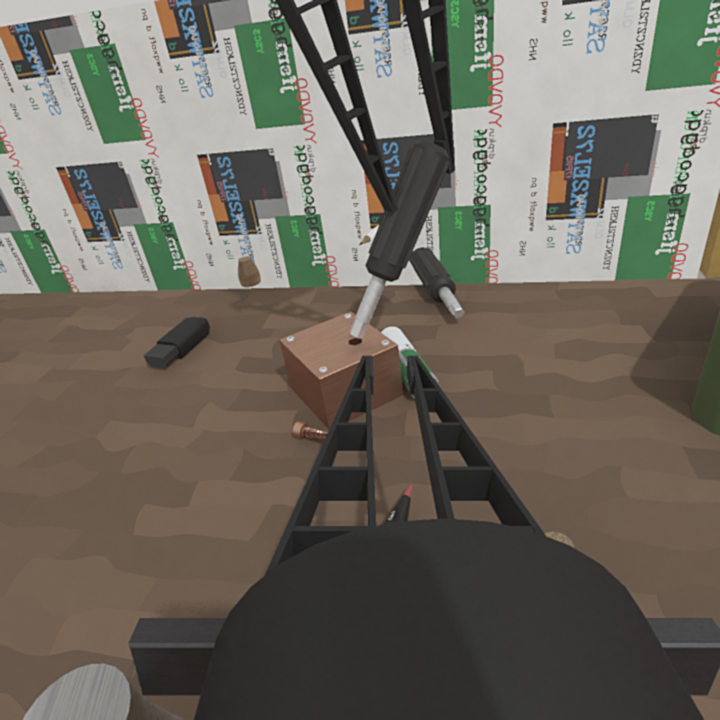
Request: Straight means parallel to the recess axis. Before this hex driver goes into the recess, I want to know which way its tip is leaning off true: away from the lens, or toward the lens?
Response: Toward the lens
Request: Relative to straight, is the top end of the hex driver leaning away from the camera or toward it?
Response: It leans 17 degrees away from the camera.
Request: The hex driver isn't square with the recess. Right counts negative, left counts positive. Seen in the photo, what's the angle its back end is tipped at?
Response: -30°
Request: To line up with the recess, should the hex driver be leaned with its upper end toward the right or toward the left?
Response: Its upper end should be leaned toward the left.
